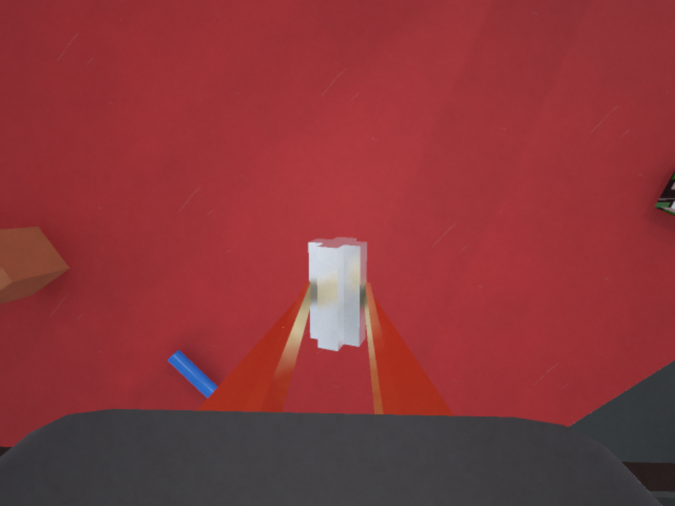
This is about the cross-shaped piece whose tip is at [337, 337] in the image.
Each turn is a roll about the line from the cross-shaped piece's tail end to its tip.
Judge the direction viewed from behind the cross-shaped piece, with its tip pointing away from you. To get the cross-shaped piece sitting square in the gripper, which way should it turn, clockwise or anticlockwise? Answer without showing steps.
anticlockwise
